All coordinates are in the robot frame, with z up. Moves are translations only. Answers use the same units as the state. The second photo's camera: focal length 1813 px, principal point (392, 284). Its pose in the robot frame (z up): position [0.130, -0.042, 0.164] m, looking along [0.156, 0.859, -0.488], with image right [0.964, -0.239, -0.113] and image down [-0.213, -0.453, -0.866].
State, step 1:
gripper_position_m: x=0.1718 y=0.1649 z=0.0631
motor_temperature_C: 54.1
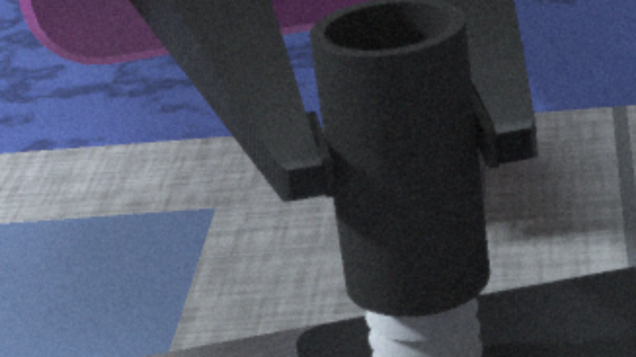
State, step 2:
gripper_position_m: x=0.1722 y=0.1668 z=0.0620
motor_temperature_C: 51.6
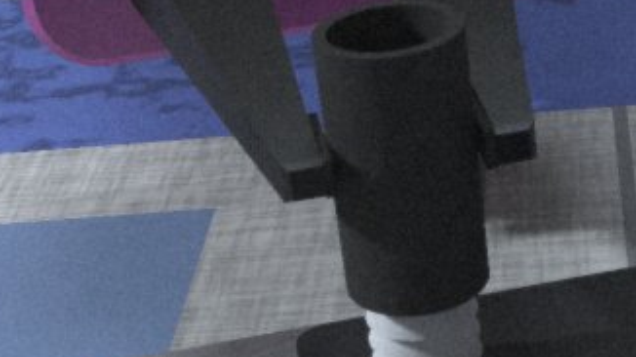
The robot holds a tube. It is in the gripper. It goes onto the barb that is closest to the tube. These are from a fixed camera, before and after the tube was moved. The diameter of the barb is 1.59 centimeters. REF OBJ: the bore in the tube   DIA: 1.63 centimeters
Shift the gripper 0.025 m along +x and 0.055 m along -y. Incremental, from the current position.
x=0.0250 y=-0.0550 z=0.0000
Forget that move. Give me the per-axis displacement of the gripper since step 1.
x=0.0004 y=0.0019 z=-0.0011
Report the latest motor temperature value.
51.6 C
